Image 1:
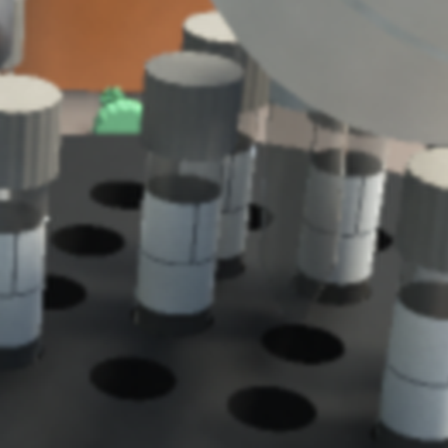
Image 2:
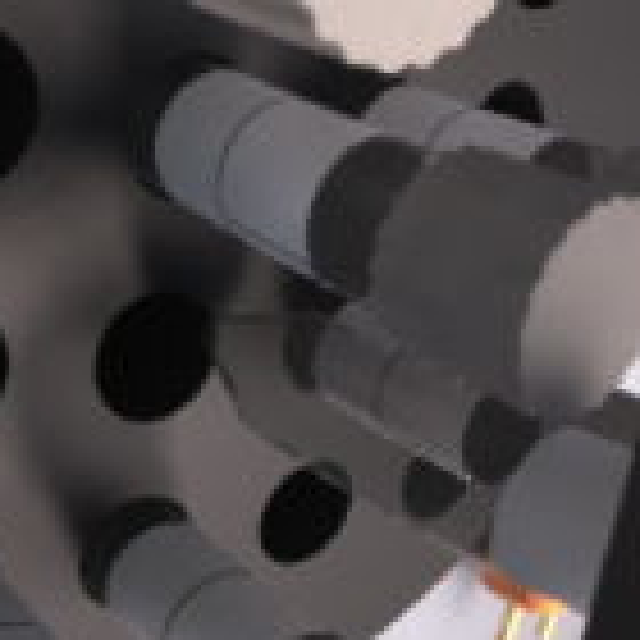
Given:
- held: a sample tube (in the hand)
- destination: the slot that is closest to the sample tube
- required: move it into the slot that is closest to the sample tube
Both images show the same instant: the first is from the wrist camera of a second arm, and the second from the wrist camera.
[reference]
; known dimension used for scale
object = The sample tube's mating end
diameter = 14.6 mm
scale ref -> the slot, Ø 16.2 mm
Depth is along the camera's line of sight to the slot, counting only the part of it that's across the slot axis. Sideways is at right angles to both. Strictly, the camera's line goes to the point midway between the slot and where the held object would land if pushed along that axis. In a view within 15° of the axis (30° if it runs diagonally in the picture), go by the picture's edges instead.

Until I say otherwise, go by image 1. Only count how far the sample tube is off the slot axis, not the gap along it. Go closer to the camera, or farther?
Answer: Closer.

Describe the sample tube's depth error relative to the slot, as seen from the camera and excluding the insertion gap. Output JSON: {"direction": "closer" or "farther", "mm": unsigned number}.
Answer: {"direction": "farther", "mm": 7}

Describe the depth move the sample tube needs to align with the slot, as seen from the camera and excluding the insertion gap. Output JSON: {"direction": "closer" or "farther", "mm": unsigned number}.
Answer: {"direction": "closer", "mm": 7}

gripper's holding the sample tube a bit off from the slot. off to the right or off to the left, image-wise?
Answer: to the left

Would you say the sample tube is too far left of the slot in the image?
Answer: Yes

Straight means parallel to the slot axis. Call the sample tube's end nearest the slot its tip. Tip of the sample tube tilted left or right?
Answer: Right

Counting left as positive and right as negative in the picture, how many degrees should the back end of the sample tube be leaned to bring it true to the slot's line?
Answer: -3°
